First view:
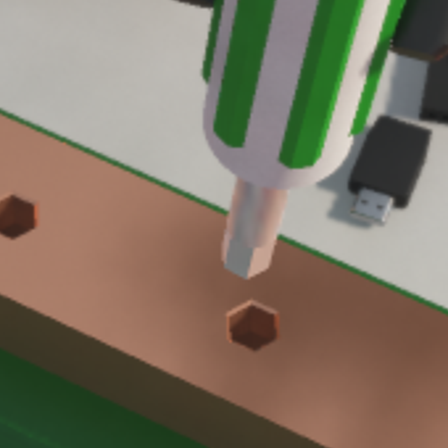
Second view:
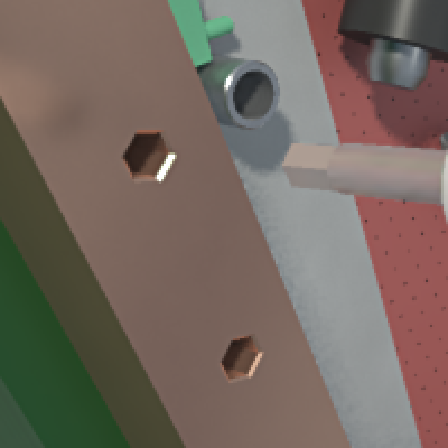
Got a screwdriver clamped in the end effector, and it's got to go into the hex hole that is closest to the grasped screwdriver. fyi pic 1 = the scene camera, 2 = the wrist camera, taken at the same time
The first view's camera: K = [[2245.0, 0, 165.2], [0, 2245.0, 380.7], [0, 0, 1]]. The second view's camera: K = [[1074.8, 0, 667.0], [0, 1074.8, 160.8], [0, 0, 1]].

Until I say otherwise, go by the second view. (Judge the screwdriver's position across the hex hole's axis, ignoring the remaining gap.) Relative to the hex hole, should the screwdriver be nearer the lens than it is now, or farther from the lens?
Nearer

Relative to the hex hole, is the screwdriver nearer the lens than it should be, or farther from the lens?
Farther

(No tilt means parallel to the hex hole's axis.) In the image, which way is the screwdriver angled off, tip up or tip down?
Tip down

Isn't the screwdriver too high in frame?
Yes

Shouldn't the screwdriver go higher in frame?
No

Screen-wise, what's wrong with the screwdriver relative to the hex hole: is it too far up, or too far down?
It's too far up on the screen.

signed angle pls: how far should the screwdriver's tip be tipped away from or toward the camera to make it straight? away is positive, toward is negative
-3.6°

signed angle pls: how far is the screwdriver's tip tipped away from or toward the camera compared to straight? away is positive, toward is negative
+3.6°
